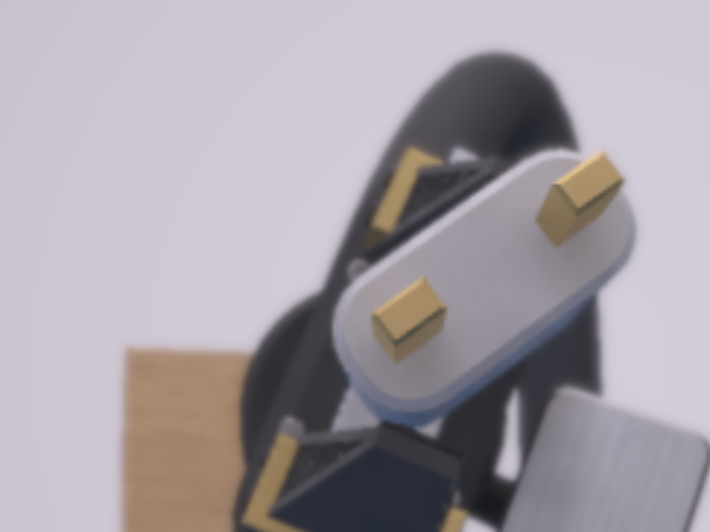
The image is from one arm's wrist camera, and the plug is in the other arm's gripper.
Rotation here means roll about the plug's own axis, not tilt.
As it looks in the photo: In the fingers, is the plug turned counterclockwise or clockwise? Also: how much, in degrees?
31° clockwise
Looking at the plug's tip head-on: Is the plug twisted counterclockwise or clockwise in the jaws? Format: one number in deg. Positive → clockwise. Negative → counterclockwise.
31
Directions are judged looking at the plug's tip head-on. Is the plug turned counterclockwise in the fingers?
No
